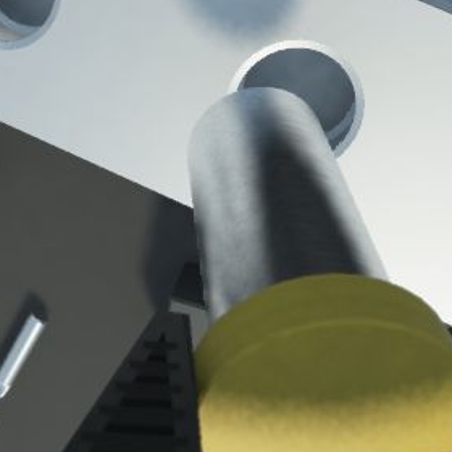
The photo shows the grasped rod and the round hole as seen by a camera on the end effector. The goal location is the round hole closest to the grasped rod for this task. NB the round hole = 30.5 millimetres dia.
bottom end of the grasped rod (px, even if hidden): [252, 147]
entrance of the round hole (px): [292, 109]
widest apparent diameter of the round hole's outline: 125 px
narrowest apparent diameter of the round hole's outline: 117 px
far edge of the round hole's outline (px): [273, 164]
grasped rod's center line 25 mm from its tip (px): [268, 202]
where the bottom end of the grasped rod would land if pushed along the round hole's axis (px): [266, 112]

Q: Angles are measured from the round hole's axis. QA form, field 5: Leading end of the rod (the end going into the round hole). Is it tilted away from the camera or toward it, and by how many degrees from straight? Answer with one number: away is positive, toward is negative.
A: -4°

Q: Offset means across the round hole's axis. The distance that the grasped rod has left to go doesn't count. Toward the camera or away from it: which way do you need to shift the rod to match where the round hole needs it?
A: Toward

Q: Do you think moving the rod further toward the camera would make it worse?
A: No

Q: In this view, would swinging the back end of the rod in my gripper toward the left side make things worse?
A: No
